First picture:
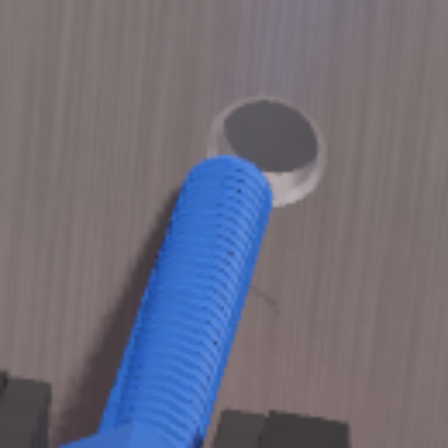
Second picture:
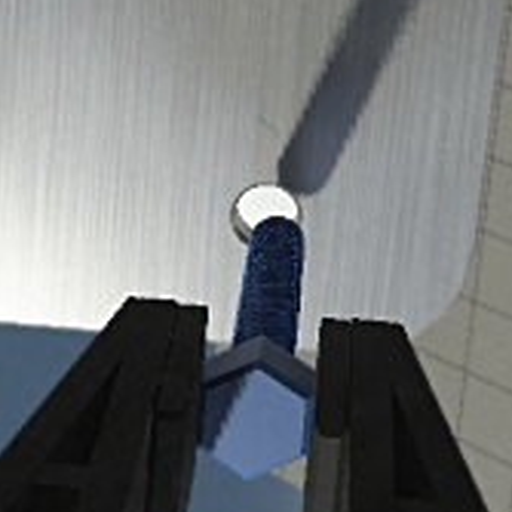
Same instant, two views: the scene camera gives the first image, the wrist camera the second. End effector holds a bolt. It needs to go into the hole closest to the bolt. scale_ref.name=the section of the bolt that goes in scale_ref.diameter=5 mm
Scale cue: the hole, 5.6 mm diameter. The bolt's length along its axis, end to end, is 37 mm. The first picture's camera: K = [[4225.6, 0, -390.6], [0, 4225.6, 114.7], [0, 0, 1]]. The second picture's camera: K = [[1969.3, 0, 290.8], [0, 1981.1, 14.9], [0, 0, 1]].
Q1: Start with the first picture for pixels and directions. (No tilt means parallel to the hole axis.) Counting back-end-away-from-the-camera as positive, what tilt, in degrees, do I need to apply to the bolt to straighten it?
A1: -3 degrees
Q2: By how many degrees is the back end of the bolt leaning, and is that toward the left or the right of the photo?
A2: 2°, toward the right.
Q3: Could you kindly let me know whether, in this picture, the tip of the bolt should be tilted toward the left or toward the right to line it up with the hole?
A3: The tip should be tilted toward the right.
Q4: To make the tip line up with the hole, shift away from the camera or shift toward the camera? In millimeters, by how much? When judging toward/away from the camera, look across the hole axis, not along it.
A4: toward, 1 mm
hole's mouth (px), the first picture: (265, 151)
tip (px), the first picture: (227, 194)
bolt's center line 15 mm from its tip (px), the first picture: (185, 326)
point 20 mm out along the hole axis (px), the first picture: (209, 304)
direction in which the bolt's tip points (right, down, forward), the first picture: [0.27, -0.43, 0.86]
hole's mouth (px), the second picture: (266, 217)
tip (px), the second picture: (277, 241)
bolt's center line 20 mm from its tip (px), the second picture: (266, 327)
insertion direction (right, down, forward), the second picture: [0.03, -0.27, 0.96]
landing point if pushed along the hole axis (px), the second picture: (279, 215)
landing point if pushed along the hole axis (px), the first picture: (243, 152)
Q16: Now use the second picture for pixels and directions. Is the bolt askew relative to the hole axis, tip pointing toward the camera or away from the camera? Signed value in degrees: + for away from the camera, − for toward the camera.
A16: +3
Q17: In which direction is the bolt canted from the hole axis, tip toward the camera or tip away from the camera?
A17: away
